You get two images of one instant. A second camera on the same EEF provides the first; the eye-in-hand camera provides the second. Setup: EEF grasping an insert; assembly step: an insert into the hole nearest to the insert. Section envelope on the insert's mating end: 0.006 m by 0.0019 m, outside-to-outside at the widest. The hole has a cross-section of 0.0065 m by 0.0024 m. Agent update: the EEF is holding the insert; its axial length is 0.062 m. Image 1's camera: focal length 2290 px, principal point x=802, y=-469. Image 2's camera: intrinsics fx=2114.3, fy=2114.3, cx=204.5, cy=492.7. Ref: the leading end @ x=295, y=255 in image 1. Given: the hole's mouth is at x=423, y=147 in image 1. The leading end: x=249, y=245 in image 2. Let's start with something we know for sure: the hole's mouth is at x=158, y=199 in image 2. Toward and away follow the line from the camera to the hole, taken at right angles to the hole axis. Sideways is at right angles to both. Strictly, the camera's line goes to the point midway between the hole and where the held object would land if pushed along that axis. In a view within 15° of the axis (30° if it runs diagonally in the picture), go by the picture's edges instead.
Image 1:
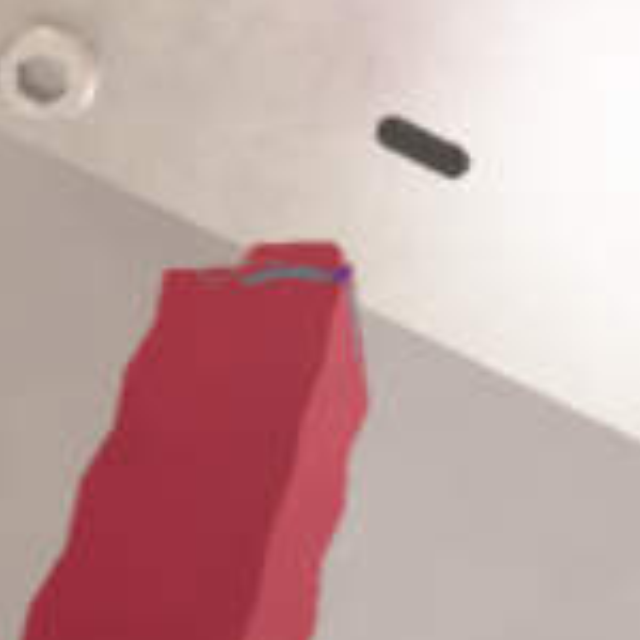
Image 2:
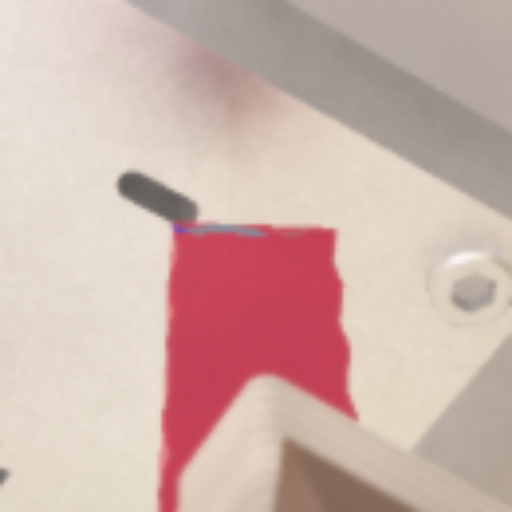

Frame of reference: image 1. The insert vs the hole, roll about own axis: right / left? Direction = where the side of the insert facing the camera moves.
Left
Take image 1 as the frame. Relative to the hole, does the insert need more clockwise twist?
Yes.
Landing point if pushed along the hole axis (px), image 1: x=331, y=179
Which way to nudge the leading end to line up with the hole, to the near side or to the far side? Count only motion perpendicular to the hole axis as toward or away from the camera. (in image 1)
Near side
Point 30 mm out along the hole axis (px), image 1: x=308, y=426
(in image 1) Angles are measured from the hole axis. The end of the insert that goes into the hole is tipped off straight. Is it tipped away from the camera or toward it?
toward
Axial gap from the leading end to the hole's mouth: 0.0093 m
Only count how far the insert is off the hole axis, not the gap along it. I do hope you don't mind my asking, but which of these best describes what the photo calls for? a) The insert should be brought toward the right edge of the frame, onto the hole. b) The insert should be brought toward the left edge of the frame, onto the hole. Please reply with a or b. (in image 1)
a
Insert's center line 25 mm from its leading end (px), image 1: x=194, y=570
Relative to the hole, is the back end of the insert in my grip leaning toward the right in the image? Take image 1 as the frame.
Yes
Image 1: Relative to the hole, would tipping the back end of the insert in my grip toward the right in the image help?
No
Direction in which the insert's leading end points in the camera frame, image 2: [0.01, -0.52, 0.85]
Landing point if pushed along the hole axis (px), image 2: x=243, y=175
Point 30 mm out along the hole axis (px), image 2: x=162, y=454
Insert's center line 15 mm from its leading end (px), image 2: x=252, y=348
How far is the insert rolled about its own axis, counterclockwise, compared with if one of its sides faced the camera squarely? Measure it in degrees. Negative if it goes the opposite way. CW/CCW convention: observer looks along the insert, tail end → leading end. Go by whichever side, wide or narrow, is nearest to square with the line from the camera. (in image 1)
21
